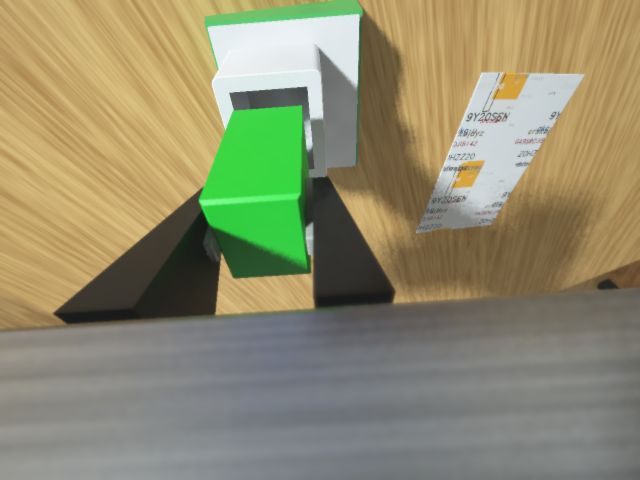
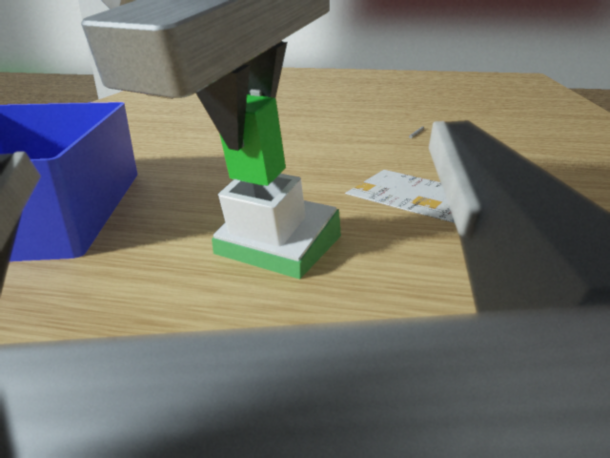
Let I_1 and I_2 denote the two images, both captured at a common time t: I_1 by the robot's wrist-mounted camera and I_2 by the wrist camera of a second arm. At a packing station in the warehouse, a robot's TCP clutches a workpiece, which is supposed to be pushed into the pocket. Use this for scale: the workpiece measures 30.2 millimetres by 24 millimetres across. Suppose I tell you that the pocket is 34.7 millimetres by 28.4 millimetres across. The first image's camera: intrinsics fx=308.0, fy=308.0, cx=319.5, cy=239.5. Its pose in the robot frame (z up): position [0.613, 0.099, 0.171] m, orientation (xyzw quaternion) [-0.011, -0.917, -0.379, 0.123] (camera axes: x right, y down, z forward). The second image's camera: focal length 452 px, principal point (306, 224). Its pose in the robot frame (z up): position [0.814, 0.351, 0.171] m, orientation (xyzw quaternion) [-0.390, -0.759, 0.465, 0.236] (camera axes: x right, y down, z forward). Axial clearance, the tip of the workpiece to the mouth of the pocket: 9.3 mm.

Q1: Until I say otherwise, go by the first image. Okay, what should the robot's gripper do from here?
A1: It's lined up and straight, so slide it straight in.
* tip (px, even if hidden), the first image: (274, 146)
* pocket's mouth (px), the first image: (276, 134)
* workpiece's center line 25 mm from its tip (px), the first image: (269, 186)
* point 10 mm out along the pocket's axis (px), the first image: (274, 147)
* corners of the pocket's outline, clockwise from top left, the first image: (228, 92), (307, 86), (314, 169), (250, 173)
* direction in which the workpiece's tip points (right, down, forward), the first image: [-0.03, -0.72, 0.69]
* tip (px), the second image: (258, 174)
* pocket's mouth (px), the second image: (260, 185)
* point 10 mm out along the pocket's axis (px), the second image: (257, 173)
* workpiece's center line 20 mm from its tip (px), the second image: (253, 147)
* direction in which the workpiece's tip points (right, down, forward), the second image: [0.10, 0.79, 0.60]
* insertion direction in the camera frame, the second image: [0.10, 0.79, 0.60]
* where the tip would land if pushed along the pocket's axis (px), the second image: (260, 185)
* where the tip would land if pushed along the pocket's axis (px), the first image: (276, 135)
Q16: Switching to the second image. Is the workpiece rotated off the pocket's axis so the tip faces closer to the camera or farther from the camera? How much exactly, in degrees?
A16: 0°
